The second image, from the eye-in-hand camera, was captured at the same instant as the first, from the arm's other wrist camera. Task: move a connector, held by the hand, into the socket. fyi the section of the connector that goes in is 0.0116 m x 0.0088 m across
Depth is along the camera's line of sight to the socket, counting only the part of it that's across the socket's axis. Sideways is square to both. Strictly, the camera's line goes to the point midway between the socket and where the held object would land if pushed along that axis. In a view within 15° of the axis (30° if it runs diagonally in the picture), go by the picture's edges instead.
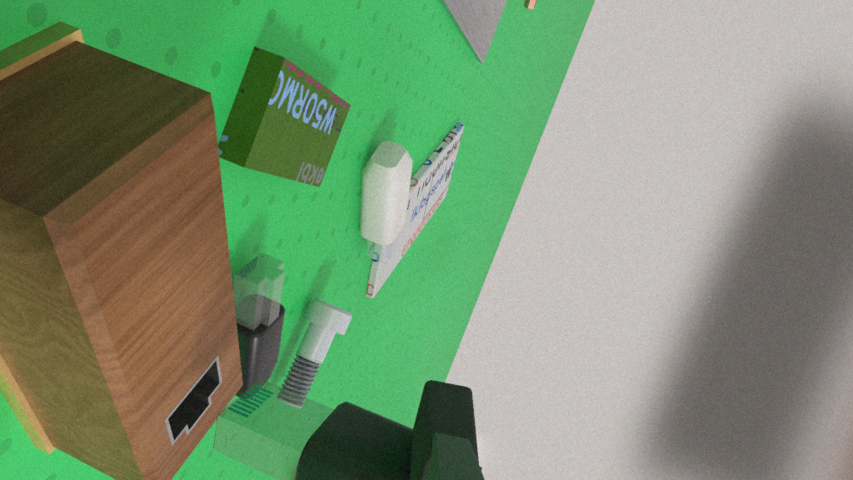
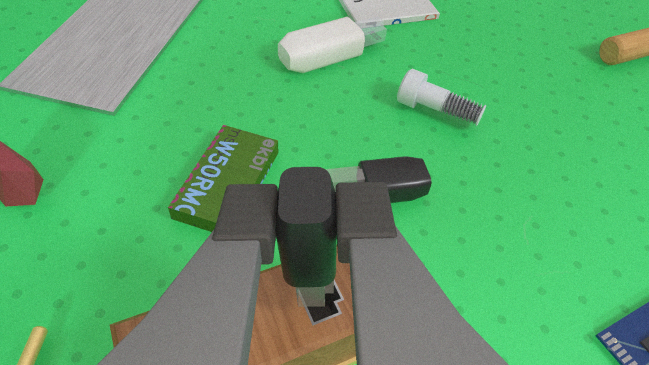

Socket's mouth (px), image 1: [195, 399]
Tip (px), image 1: [236, 412]
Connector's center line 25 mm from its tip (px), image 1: [377, 474]
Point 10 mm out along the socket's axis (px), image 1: [247, 425]
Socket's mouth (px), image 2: [317, 297]
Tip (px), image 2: [311, 284]
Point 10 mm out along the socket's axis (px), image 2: [319, 279]
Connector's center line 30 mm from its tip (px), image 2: [307, 220]
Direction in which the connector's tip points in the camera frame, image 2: [0.01, 0.60, 0.80]
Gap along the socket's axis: 0.78 cm
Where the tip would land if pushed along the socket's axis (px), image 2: [310, 298]
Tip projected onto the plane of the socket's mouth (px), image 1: [195, 392]
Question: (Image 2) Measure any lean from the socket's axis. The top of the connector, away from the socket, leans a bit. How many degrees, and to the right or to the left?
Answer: 4° to the left
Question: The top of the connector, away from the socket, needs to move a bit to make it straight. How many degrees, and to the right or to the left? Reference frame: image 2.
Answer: 4° to the right
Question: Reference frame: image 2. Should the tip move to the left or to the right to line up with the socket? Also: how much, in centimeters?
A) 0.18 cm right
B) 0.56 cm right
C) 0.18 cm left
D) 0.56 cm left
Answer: A
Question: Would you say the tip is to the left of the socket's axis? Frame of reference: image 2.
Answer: Yes
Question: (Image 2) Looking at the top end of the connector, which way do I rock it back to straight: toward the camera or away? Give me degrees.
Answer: Away from the camera, 2°
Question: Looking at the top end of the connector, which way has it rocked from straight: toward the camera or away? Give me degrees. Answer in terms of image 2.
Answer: Toward the camera, 2°
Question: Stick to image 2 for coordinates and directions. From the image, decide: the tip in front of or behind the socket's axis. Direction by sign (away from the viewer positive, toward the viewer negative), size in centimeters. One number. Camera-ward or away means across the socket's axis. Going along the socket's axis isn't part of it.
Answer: -0.06
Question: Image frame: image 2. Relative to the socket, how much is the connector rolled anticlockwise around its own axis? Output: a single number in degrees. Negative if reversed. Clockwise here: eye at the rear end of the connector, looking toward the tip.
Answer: -23
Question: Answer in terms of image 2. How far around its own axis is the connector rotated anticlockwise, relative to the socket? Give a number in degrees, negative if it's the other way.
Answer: -23
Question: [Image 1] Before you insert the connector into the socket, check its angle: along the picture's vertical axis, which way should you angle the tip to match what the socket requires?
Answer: Up
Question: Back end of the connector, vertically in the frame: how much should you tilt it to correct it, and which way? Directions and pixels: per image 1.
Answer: 2°, down
